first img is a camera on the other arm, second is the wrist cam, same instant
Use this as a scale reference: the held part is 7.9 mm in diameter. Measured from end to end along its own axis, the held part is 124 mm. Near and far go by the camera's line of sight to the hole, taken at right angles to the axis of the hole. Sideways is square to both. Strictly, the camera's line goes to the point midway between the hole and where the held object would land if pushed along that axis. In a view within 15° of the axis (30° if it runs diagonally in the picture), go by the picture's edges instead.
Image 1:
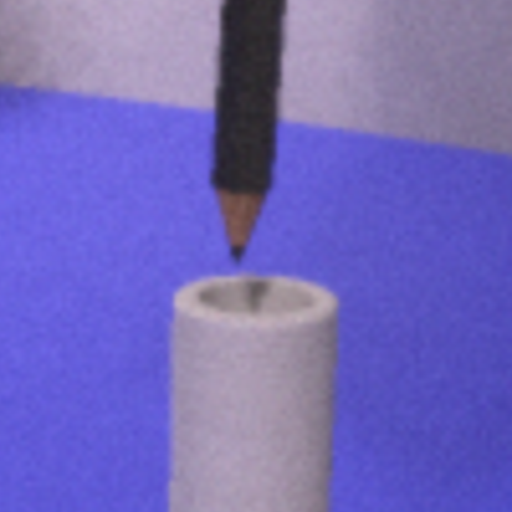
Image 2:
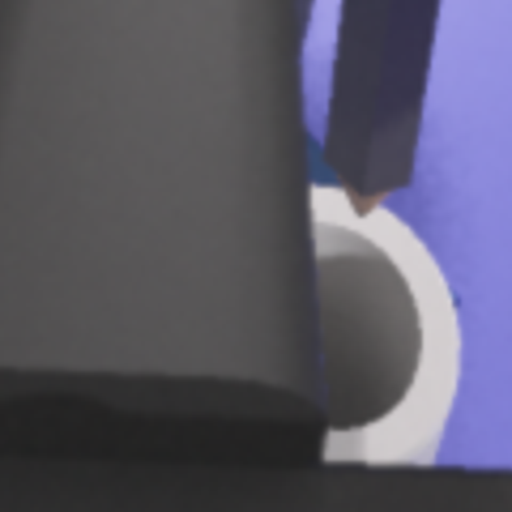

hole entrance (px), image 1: [256, 297]
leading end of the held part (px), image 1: [236, 262]
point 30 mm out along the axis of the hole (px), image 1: [262, 64]
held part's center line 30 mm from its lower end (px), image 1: [252, 23]
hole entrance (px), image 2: [328, 321]
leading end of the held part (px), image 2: [360, 213]
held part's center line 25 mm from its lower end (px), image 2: [385, 34]
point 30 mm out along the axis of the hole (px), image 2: [373, 119]
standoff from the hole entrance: 6 mm
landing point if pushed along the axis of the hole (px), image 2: [352, 250]
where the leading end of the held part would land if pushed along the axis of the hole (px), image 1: [235, 309]

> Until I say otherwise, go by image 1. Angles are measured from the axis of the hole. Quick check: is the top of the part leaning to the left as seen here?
No.

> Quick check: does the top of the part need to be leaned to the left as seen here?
Yes.

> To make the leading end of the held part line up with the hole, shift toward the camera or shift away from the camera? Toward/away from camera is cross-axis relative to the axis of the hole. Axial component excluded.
away

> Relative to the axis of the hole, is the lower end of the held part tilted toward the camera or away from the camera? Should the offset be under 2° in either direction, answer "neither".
neither

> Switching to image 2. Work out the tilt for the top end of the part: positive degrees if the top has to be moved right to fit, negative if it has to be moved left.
+2°

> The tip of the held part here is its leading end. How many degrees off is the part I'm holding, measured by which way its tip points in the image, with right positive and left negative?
2°
